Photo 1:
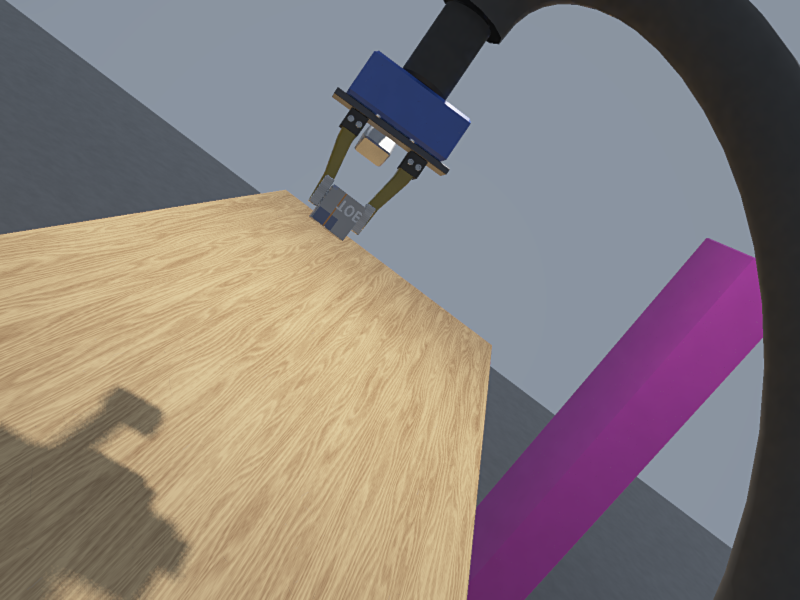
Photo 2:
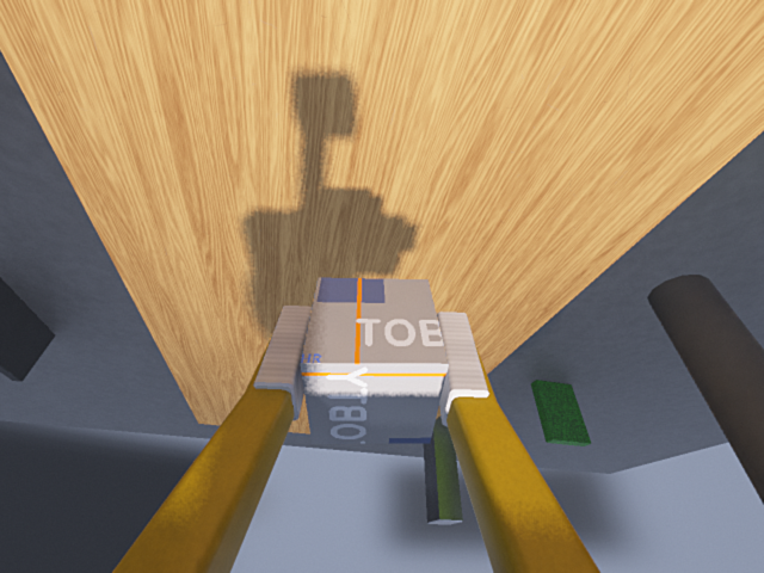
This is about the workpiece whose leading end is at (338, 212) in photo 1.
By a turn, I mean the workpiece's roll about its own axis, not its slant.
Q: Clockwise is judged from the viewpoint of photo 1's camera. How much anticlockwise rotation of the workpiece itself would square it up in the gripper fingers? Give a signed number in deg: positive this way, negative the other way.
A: 3

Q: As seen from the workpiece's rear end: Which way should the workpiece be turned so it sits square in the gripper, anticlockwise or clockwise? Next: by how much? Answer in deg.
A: 3 deg clockwise
